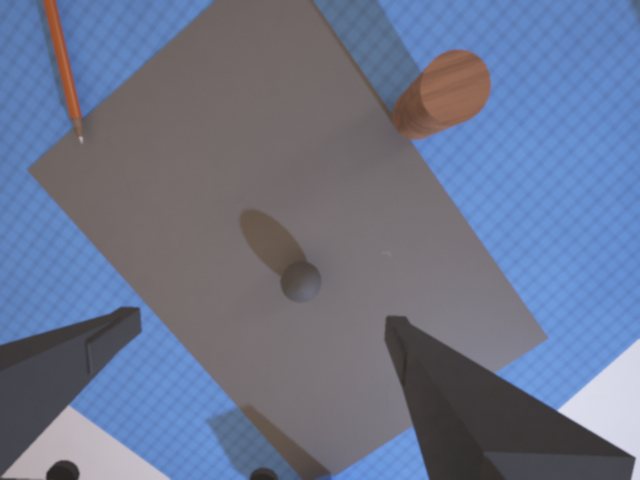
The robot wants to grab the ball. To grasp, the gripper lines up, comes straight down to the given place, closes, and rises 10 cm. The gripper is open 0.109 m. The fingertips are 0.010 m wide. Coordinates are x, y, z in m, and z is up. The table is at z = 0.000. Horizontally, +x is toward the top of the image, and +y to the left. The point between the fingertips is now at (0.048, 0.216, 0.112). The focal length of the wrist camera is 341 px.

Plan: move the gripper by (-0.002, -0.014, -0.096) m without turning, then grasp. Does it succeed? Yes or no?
Yes

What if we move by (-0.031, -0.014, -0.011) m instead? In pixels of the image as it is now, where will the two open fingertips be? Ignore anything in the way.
(187, 369) and (408, 377)

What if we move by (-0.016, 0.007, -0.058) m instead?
(181, 306) and (356, 311)
